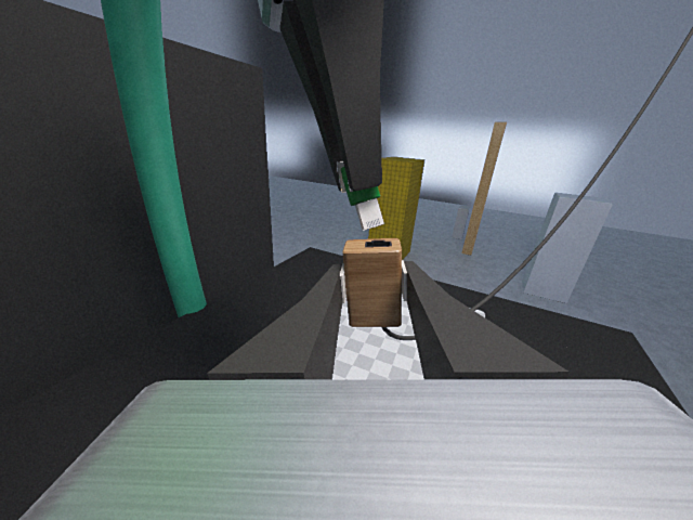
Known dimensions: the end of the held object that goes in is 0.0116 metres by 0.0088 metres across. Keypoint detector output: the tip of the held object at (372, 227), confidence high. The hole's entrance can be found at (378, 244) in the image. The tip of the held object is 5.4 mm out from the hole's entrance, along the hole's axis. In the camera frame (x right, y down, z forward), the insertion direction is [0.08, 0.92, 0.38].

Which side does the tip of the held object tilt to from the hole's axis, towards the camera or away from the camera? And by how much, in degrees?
Towards, 14°
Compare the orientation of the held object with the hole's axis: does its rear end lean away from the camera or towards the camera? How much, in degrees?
Away, 14°
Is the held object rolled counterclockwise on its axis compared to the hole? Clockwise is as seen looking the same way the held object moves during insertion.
Yes
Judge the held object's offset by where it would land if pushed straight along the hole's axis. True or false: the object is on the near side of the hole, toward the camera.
False
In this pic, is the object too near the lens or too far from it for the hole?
Too far
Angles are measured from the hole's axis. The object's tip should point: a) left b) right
a
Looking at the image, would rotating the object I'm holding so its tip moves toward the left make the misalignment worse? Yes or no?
No
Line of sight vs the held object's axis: 88°
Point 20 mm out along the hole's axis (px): (377, 206)
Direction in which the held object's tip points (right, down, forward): [0.29, 0.95, 0.12]
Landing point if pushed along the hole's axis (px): (373, 236)
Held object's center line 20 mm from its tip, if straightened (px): (371, 191)
